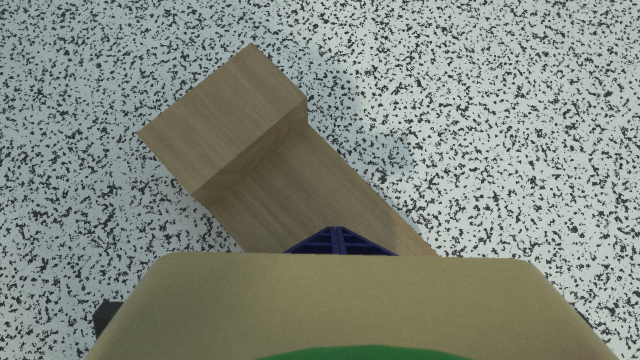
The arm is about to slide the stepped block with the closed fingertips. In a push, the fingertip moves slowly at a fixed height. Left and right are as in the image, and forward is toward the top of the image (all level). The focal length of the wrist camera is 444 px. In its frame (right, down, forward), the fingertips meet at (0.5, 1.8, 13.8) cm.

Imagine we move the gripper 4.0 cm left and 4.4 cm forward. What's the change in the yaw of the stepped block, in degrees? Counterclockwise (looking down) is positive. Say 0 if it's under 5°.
0

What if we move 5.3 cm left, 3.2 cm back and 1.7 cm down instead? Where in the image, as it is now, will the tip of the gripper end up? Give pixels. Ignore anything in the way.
(171, 345)

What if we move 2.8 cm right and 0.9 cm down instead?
(419, 243)
